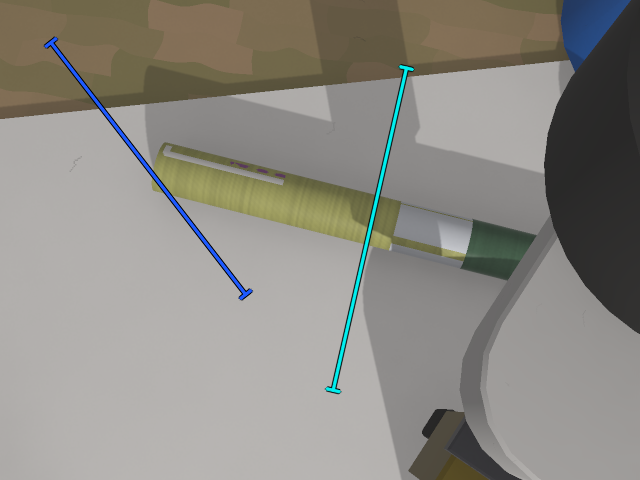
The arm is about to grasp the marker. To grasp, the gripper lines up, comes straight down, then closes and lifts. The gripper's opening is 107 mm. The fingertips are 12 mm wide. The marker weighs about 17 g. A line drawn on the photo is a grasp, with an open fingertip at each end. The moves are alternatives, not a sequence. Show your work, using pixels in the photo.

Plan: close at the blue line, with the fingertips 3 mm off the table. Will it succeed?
Open fingertips: (50, 42) and (245, 294)
Way in: clear.
The fingers overlap it by 13 mm from their tips.
They only catch its edge, so the first finger pushes it aside.
Answer: No.

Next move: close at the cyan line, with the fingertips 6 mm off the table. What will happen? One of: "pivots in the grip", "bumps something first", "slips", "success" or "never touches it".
Open fingertips: (333, 390) and (406, 68)
Way in: clear.
The fingers overlap it by 10 mm from their tips.
Width at the pads: 15 mm
Once gripped, the pads press on it head-on.
Weight: about 17 g
Center of mass: (374, 220), 1 mm horizontally from the middle of where it's gripped
The pads can hold that.
Answer: success
